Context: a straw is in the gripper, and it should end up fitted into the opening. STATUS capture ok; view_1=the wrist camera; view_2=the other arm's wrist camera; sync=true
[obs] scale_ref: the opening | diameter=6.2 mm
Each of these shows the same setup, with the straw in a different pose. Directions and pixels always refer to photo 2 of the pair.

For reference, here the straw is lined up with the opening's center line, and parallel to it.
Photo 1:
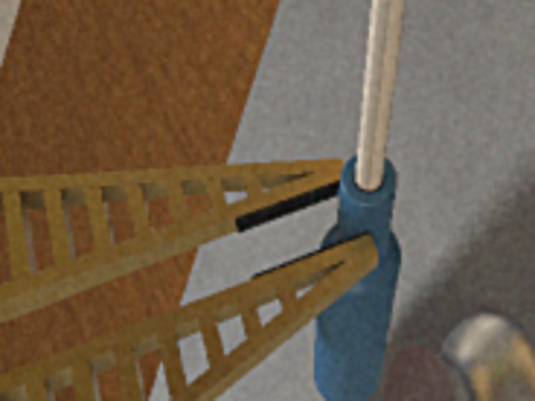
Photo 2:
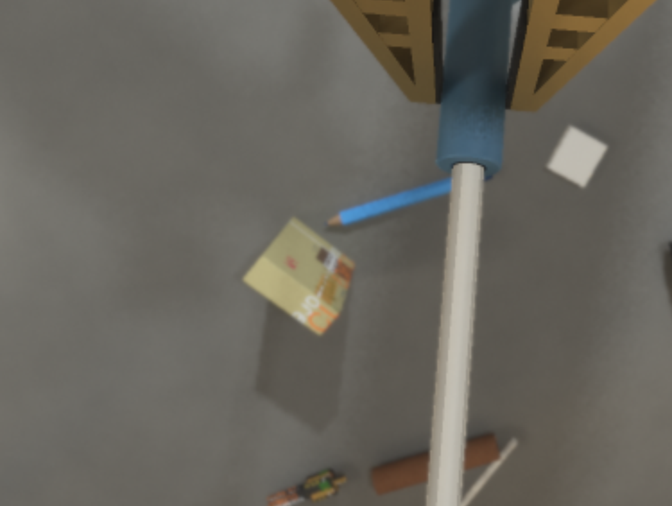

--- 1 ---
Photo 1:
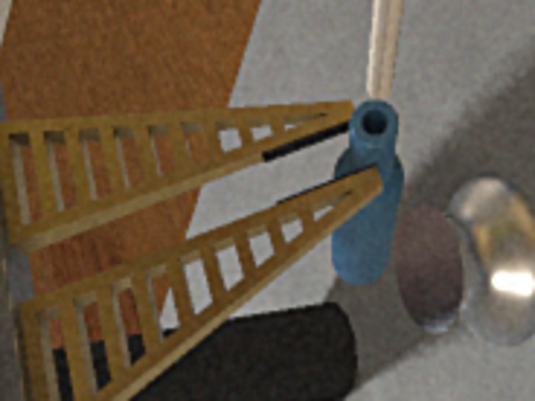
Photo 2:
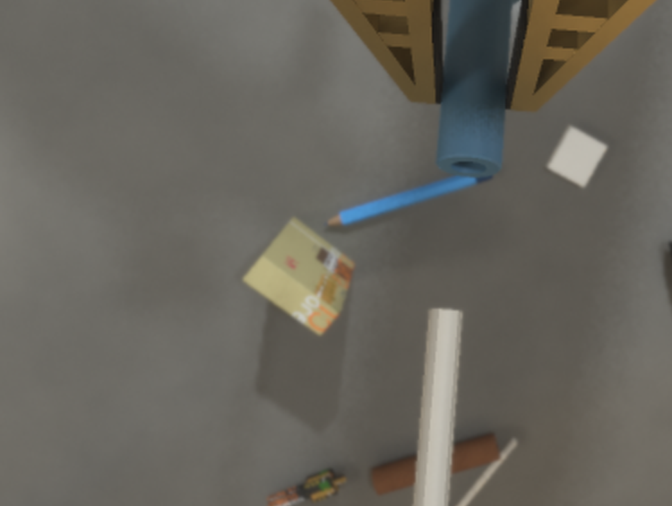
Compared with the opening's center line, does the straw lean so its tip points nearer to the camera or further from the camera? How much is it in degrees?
0.0°

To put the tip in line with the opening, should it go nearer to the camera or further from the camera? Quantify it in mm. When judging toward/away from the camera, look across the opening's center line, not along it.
further, 0.8 mm

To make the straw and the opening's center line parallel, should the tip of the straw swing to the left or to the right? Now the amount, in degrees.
0.0°
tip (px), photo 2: [446, 310]
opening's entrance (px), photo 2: [468, 167]
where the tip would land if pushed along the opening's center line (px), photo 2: [457, 165]

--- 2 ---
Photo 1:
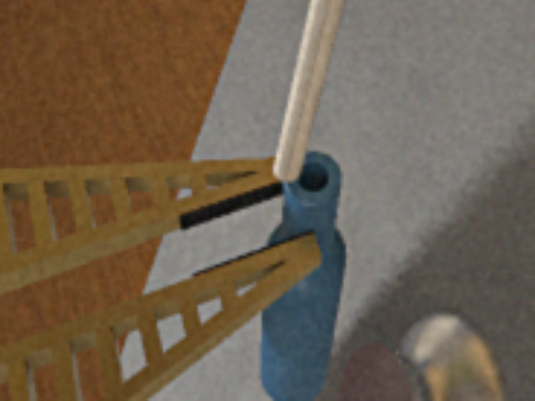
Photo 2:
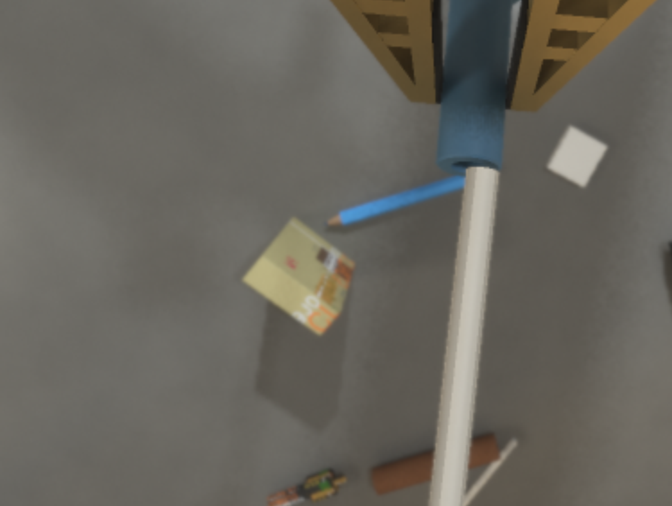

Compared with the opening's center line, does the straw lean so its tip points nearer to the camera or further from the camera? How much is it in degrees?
nearer, 4.4°

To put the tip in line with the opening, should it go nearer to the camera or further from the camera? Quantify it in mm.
further, 4.6 mm

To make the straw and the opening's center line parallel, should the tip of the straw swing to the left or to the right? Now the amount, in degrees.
left, 2.1°
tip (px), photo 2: [482, 171]
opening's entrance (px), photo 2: [468, 167]
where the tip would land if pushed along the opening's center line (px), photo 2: [483, 159]

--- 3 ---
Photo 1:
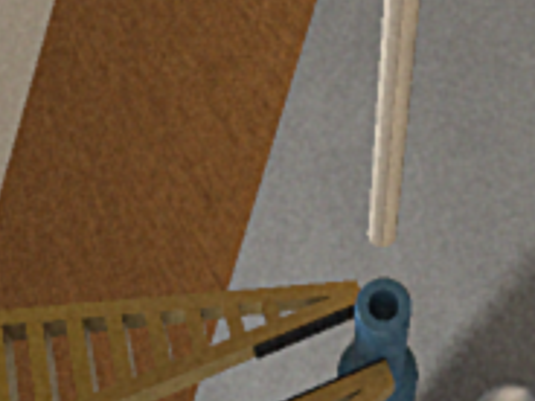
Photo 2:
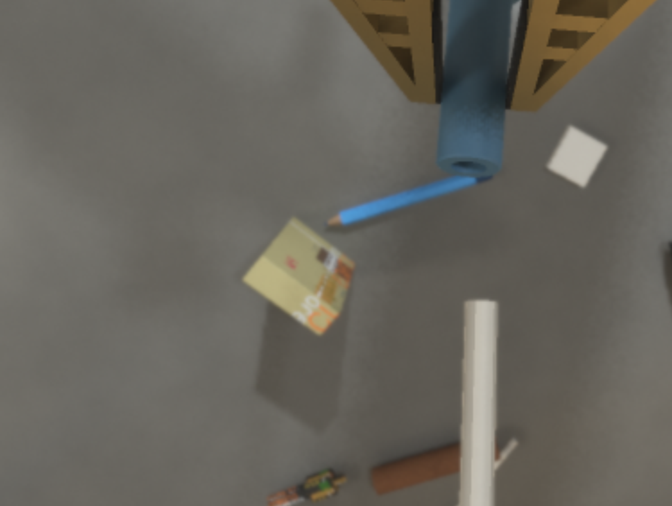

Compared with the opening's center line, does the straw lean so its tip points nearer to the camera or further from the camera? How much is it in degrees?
nearer, 1.5°

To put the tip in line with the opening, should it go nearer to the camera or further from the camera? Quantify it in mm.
nearer, 0.4 mm

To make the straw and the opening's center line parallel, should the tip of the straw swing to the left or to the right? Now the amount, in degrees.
right, 2.6°
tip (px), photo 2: [481, 302]
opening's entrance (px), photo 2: [468, 167]
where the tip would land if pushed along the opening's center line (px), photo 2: [490, 169]
